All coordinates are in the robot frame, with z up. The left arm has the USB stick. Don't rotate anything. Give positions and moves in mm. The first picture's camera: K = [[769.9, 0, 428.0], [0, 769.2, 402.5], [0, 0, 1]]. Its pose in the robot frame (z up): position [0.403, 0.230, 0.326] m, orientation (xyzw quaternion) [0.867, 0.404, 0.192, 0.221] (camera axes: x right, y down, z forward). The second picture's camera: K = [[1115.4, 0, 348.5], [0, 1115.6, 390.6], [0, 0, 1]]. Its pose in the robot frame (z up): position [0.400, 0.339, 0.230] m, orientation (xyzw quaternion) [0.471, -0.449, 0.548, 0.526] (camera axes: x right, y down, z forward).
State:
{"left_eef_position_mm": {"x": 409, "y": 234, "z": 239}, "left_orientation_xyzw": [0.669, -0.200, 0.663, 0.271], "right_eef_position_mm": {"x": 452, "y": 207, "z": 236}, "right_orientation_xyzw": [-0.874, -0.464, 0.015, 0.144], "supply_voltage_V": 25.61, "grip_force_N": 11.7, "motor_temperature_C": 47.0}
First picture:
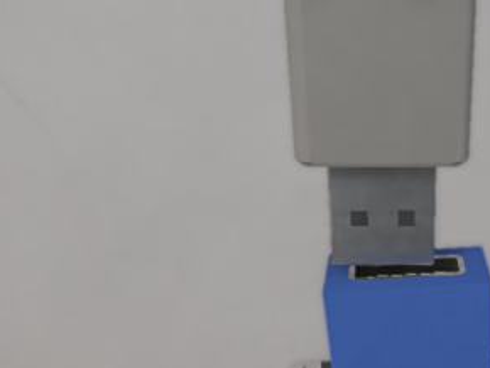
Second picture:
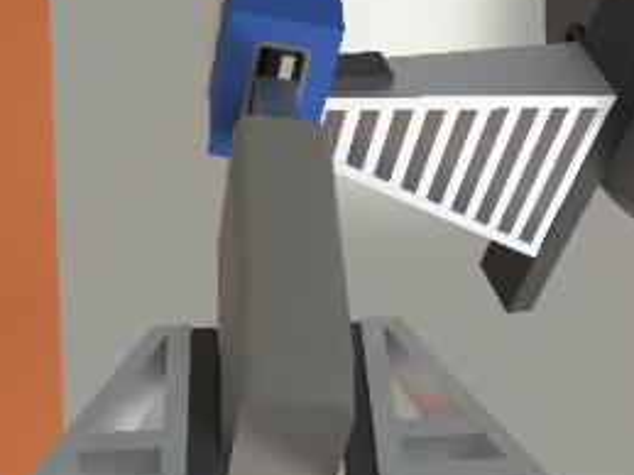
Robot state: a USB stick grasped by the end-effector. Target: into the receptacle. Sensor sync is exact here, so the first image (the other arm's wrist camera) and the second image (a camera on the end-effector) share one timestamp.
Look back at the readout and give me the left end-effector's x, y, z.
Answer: {"x": 409, "y": 234, "z": 239}

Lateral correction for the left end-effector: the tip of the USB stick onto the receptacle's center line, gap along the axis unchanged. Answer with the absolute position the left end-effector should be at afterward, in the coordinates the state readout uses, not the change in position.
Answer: {"x": 411, "y": 236, "z": 239}

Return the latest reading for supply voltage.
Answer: 25.61 V
